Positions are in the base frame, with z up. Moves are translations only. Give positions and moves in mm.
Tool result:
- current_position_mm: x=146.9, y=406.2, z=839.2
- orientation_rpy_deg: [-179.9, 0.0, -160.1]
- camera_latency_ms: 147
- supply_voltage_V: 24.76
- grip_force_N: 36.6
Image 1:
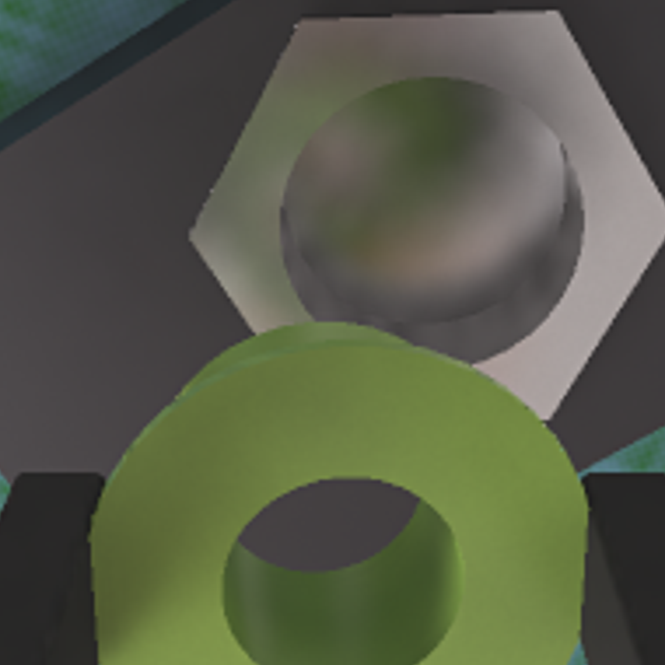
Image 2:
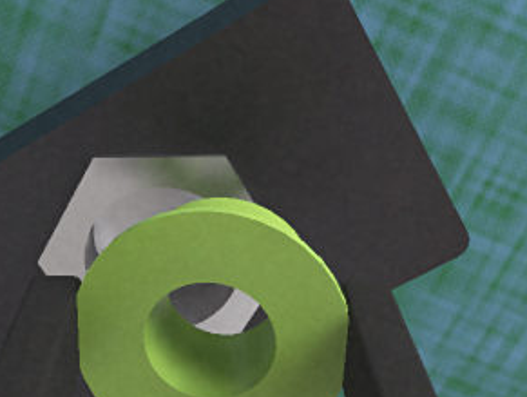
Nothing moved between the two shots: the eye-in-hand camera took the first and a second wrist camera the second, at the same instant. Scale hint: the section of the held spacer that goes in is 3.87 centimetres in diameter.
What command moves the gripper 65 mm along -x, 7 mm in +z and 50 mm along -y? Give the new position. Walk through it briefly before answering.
Now at x=146.9, y=406.2, z=839.2
Move by x=-65.0, y=-50.0, z=7.0
x: 146.9 - 65.0 = 81.9
y: 406.2 - 50.0 = 356.2
z: 839.2 + 7.0 = 846.2
Answer: x=81.9, y=356.2, z=846.2
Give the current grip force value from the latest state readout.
36.6 N
